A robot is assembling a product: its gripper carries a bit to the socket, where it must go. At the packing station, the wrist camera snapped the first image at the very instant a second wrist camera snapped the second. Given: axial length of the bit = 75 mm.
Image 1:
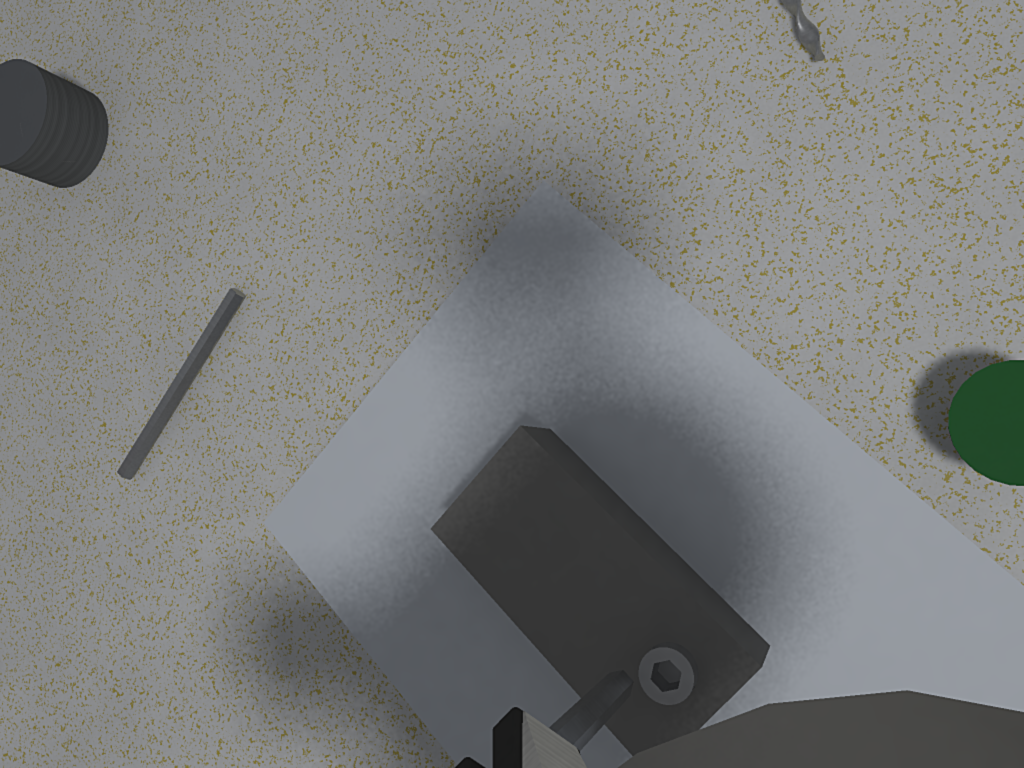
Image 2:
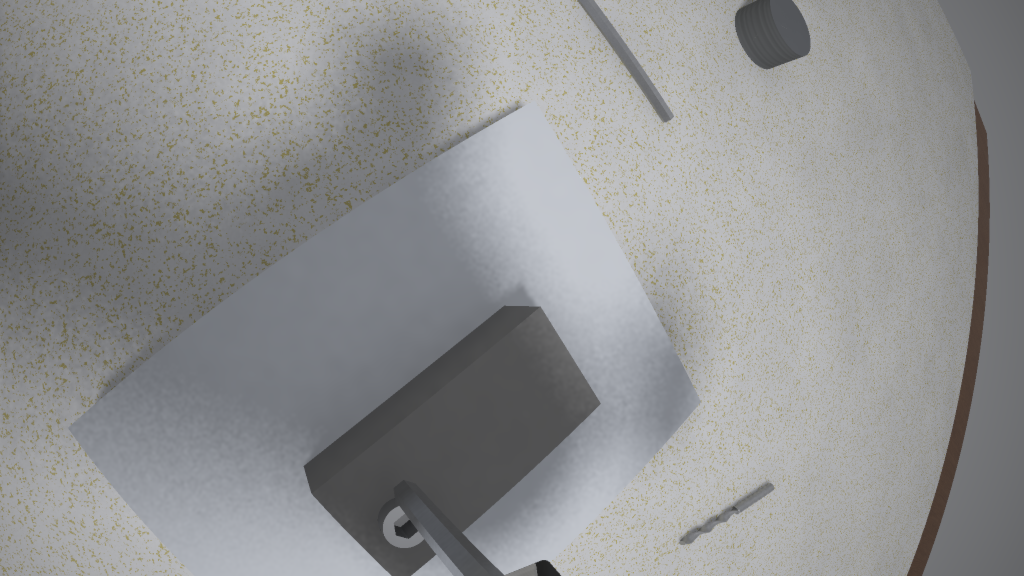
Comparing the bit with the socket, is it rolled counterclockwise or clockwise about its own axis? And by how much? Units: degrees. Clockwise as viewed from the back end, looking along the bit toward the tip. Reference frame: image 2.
0°

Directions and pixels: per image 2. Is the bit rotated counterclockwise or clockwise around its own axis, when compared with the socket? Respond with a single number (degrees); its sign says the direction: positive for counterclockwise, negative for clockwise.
0

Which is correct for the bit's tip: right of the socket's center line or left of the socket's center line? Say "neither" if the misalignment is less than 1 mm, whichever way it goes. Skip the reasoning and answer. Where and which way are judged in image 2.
neither

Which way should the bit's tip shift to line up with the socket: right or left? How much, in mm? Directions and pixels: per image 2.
0.3 mm right

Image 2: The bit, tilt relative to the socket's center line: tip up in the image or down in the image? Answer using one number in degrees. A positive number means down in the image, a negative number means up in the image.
0

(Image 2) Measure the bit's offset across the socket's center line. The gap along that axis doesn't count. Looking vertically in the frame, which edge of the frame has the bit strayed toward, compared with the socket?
The top edge
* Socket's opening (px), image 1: (665, 676)
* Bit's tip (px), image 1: (620, 683)
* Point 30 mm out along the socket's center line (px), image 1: (629, 720)
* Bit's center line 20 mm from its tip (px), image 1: (591, 712)
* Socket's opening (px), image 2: (406, 526)
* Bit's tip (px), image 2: (405, 491)
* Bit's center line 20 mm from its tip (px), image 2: (434, 527)
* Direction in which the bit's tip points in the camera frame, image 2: [-0.45, 0.02, 0.89]
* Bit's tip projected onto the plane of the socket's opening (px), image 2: (403, 489)
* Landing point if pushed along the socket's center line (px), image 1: (621, 682)

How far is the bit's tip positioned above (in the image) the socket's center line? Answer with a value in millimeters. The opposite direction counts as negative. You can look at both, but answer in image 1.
-2.0

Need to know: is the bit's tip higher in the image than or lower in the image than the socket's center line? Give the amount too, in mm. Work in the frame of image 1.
2.0 mm lower
